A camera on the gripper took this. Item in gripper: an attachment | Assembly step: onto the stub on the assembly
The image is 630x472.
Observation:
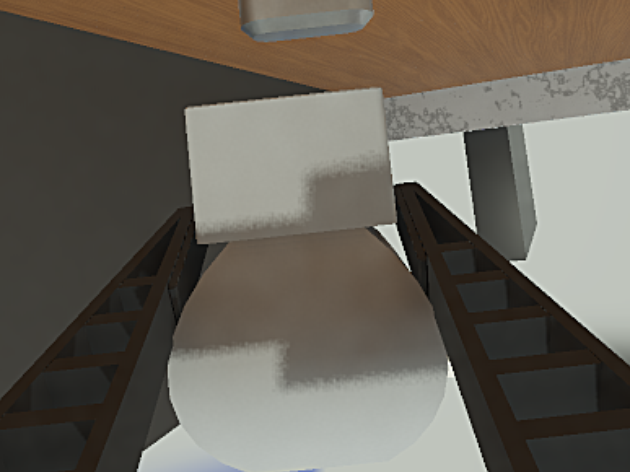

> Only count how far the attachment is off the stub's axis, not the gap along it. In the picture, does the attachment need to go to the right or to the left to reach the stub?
It needs to go to the right.
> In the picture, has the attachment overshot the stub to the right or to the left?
It has overshot to the left.
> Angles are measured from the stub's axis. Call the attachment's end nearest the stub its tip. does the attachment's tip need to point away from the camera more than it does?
yes
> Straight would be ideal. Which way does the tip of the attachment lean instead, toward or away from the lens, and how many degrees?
Toward the lens, 2°
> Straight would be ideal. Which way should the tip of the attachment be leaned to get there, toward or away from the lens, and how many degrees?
Away from the lens, 2°
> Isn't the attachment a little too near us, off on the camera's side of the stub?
No
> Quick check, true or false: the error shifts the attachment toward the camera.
False
